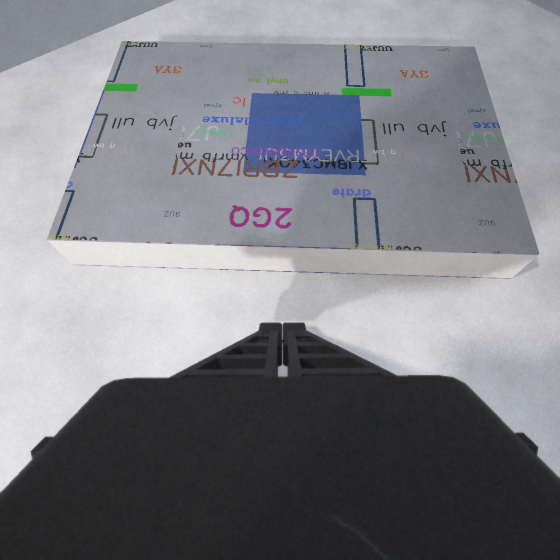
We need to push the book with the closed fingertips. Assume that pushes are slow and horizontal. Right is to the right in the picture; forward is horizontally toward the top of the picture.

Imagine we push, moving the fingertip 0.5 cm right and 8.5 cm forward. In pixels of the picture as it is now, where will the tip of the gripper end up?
[291, 178]

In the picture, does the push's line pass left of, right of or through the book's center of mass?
Through it

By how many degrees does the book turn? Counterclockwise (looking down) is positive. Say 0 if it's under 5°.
0

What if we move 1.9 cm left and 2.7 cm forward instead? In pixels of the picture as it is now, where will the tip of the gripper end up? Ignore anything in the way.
[241, 275]

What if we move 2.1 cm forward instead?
[282, 286]

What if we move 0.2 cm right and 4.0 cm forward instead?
[285, 251]
